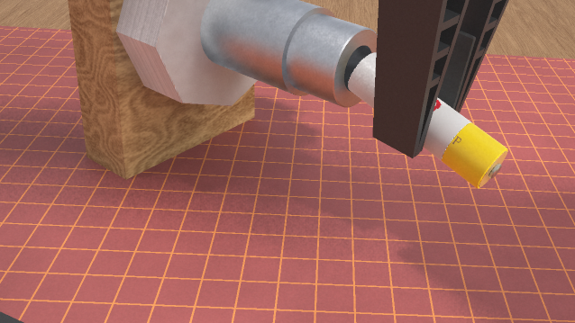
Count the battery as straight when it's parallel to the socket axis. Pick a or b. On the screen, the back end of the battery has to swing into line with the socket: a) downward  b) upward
b

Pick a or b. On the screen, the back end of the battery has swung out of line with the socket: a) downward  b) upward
a

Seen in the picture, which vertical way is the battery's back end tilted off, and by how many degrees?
Down, 16.4°

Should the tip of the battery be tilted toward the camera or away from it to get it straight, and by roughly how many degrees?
Away from the camera, 7.2°
